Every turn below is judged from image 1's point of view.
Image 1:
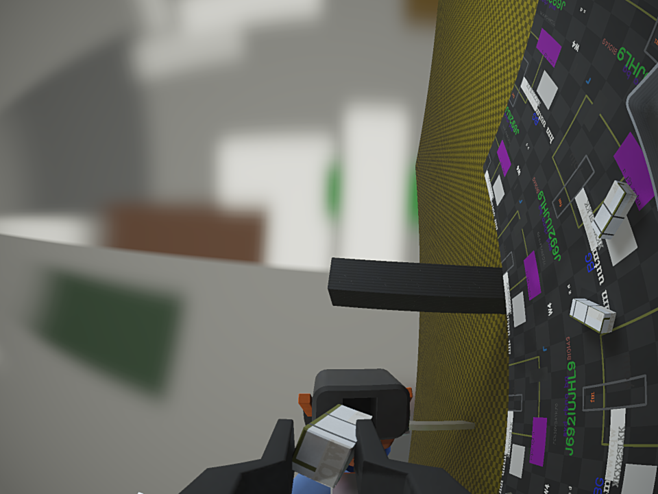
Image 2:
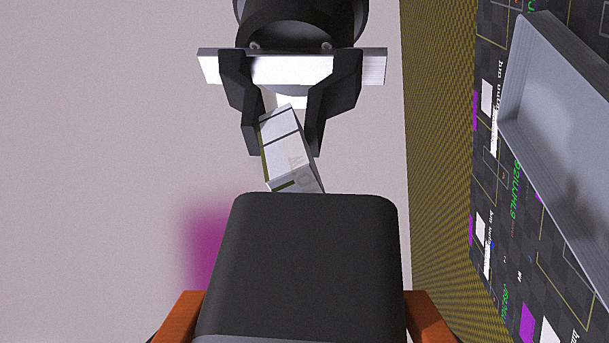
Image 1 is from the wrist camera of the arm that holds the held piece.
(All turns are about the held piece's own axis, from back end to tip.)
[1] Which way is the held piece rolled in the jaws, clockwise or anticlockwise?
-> Clockwise
